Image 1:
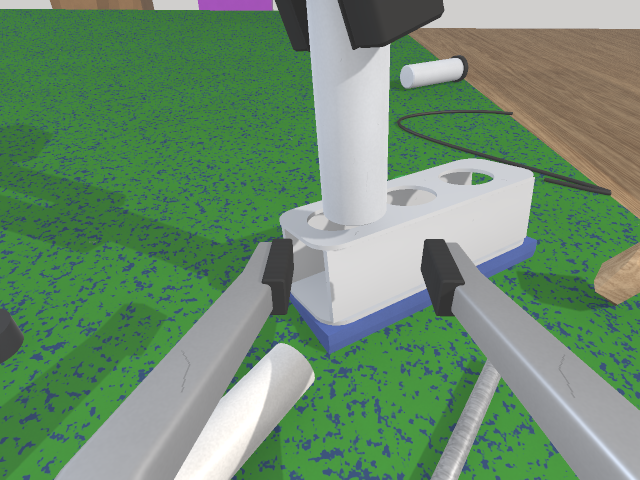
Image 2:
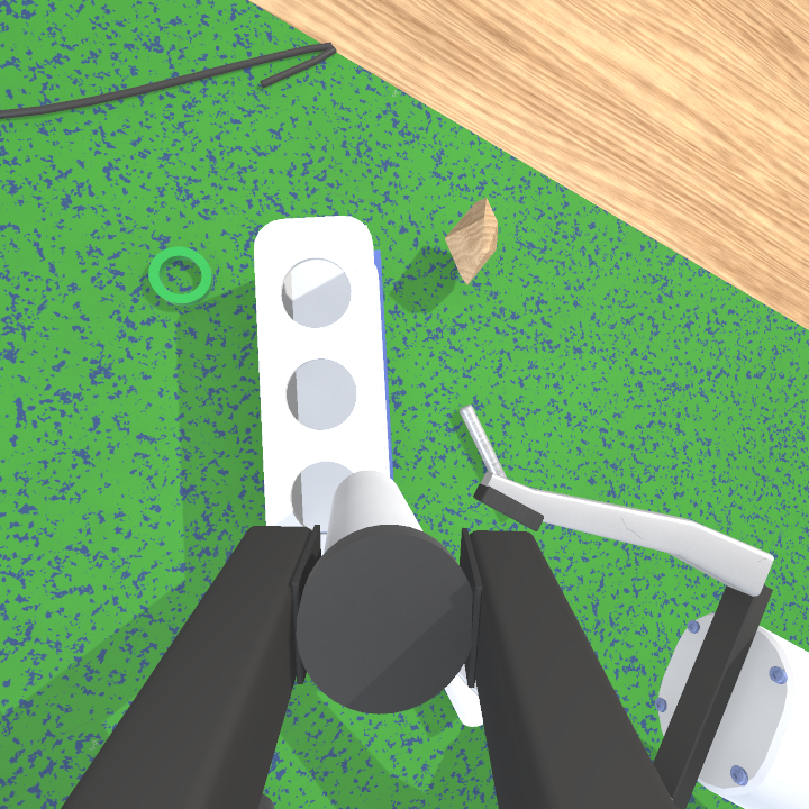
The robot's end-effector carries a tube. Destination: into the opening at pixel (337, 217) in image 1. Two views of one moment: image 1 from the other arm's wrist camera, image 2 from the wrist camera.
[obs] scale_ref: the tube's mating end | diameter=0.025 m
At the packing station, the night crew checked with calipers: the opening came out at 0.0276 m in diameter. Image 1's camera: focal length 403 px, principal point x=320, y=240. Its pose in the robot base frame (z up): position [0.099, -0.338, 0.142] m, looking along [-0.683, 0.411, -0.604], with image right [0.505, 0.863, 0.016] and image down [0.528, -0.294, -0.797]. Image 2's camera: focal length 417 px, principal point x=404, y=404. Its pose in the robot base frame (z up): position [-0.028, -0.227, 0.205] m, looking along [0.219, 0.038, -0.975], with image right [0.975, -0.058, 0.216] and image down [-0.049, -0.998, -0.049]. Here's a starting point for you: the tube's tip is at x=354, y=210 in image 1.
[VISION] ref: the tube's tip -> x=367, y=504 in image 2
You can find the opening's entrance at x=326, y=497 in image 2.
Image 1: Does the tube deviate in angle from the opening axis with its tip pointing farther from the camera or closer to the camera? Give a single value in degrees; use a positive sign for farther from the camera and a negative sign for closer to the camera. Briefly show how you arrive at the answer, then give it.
If it were straight, the tube would be seen about 67° from end-on
It's seen about 60° from end-on
Its rear end leans 67 - 60 = 7° closer to the camera, so its tip points farther from the camera
So: 7
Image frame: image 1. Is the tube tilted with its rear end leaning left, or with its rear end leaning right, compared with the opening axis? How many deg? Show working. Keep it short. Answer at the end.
Tip at x=354, y=210
50 mm back along its center line: x=350, y=78
If it were straight, that would be at x=346, y=75
The difference has a component of 3.4 px right
At about 3.0 px/mm, that's 3.4 / 3.0 = 1.1 mm
Its rear end leans asin(1.1 / 50) = 1° that way, so its tip points left
So: 1 degree right
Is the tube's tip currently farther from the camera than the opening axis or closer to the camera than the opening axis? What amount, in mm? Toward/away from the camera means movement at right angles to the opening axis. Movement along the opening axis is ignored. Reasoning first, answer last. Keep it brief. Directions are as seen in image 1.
Image 1: tip at x=354, y=210, opening at x=337, y=217
Image 2: tip at x=367, y=504, opening at x=326, y=497
Let g be the gap along the axis, d the offset away from image 1's camera, and s the offset to the right in image 1
s ≈ 7.1 mm
In image 1 it looks 2.0 mm out along the axis: 0.92 g + 0.4 d - 0.01 s = 2.0
In image 2 it looks 12.2 mm across the axis (right is positive): -0.96 d - 0.29 s = 12.2
Solving: g = 8.7 mm, d = -14.9 mm
So: 14.9 mm closer
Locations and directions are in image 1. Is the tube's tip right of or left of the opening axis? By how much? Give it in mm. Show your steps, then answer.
Tip at x=354, y=210, opening at x=337, y=217
Gap along the axis ≈ 8.6 mm
Pushed straight in, it lands at x=355, y=230
Its miss has a component of 16.8 px right
Scale that way ≈ 2.37 px/mm
Offset = 16.8 / 2.37 = 7.1 mm
So: 7.1 mm right
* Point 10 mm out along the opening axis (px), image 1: x=336, y=196
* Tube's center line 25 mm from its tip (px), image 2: x=371, y=524
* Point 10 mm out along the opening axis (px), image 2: x=321, y=502
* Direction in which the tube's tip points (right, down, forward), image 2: [-0.13, -0.01, 0.99]
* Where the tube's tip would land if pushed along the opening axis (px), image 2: x=369, y=499
